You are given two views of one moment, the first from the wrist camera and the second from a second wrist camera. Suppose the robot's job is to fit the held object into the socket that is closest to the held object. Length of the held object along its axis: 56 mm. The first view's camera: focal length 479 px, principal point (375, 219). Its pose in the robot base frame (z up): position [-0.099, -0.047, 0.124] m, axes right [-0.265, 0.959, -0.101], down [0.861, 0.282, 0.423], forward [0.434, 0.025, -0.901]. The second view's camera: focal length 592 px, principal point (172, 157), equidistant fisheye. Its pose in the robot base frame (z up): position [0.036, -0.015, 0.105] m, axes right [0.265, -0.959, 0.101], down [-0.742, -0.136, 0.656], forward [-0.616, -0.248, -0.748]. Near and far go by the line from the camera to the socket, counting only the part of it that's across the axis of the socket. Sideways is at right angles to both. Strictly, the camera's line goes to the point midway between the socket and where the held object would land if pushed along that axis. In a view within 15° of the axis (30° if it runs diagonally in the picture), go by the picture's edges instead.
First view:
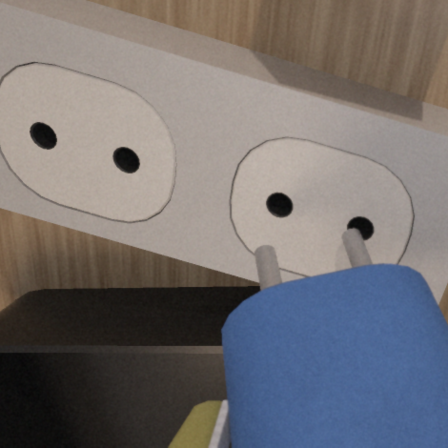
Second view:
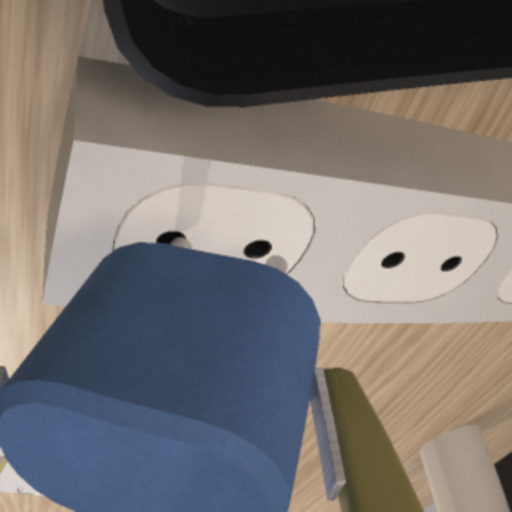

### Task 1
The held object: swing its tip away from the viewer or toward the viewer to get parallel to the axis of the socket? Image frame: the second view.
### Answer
toward

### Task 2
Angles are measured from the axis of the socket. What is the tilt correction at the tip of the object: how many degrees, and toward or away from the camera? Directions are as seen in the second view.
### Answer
23° toward the camera

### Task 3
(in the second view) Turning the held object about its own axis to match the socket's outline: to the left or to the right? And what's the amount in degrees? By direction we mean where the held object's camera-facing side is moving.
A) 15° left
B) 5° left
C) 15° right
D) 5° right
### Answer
C

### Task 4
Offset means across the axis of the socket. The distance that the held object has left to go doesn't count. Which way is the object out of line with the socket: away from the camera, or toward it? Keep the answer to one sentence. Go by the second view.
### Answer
It is out of line toward the camera.

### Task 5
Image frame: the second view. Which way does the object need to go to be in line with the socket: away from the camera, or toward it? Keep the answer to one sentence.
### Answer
It needs to go away from the camera.

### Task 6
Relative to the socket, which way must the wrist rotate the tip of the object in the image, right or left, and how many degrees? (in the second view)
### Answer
Left, 19 degrees
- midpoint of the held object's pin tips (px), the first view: (308, 242)
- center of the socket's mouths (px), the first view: (320, 217)
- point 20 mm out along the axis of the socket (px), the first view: (298, 261)
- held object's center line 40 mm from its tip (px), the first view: (358, 414)
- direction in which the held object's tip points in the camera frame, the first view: [-0.30, -0.66, 0.69]
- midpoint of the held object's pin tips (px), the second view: (229, 254)
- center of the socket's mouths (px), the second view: (215, 245)
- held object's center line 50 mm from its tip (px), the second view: (142, 447)
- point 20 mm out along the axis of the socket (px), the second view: (231, 327)
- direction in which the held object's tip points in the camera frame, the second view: [0.30, -0.36, 0.88]
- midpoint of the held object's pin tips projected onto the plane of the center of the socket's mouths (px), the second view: (224, 233)
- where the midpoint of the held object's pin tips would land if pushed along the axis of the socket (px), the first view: (313, 230)
